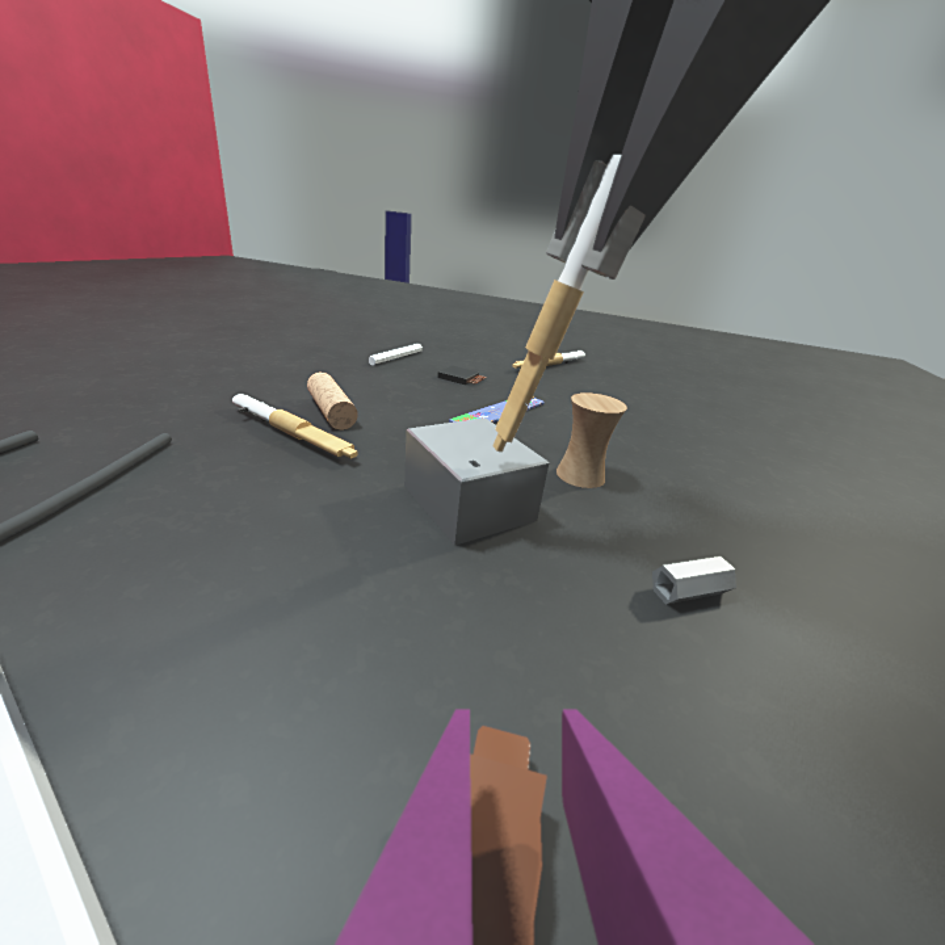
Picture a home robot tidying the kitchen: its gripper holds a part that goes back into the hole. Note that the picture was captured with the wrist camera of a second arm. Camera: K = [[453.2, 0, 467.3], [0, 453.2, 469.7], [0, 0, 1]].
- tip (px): [497, 449]
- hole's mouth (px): [474, 463]
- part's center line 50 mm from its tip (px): [559, 308]
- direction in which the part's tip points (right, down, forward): [-0.35, 0.84, 0.41]
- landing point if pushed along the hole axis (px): [495, 465]
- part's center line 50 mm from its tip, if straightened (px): [519, 298]
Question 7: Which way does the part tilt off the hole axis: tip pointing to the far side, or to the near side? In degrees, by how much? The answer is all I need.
near side, 4.3 degrees
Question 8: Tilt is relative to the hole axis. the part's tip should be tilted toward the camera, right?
no
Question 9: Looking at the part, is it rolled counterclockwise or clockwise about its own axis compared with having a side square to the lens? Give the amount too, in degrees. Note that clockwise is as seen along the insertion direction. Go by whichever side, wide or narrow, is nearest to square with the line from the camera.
Hard to tell from this view: probably between 8.0 degrees clockwise and 38.0 degrees counterclockwise. A closer look or another angle would help.
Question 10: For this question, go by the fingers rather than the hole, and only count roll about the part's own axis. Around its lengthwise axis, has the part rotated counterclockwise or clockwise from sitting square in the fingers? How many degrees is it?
Unclear from this view: somewhere between 22.0 degrees clockwise and 24.0 degrees counterclockwise. I'd look again from closer, or from another side.
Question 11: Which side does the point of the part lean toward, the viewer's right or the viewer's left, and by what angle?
The viewer's left, 14.7°
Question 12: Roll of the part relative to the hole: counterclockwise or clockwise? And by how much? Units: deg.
Hard to tell from this view: somewhere between 46.0 degrees clockwise and 0.0 degrees. A closer look or another angle would help.
